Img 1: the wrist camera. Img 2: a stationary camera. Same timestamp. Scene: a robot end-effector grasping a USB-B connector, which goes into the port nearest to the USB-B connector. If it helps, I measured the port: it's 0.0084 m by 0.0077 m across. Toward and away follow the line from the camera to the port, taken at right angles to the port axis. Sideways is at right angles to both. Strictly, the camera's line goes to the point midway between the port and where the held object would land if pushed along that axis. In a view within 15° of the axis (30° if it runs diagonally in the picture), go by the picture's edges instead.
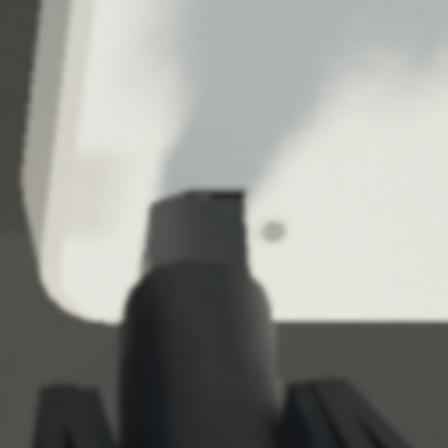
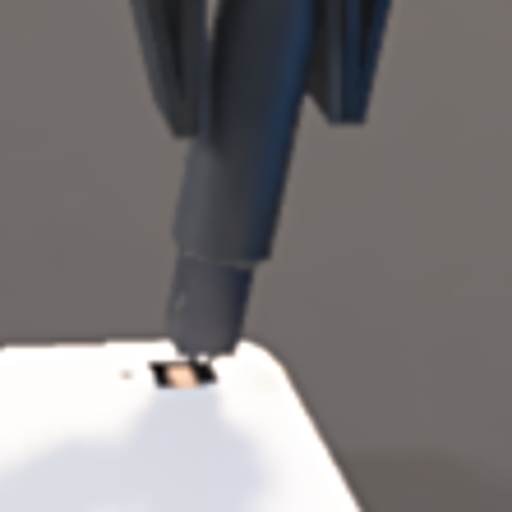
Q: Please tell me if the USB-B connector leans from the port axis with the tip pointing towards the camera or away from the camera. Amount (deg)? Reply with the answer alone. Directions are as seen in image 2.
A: towards, 1°
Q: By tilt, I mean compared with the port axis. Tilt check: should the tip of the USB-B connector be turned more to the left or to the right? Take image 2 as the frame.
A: right
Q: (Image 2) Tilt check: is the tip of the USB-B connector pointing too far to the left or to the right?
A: left
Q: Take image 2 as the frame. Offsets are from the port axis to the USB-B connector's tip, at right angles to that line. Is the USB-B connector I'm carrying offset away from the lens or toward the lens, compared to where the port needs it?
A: It's offset toward the lens.
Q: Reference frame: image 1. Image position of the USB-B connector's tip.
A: [190, 235]
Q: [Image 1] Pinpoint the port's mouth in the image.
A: [192, 231]
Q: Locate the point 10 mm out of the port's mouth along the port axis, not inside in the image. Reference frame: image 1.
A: [215, 301]
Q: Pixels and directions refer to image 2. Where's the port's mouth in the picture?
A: [184, 373]
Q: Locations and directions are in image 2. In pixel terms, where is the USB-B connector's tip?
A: [200, 346]
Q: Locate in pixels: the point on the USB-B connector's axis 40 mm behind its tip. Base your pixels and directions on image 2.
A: [268, 9]
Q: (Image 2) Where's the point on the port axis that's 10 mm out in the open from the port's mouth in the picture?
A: [186, 291]
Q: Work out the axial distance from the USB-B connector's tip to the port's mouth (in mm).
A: 4.2 mm
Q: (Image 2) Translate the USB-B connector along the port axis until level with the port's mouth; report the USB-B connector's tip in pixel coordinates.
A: [199, 380]
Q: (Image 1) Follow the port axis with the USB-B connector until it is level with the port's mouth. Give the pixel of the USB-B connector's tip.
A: [180, 207]
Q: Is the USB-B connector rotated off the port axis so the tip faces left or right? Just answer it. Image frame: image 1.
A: right
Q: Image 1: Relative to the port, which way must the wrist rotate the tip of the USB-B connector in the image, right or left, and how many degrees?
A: Left, 8 degrees
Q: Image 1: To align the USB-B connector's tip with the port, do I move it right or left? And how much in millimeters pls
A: right, 0.2 mm
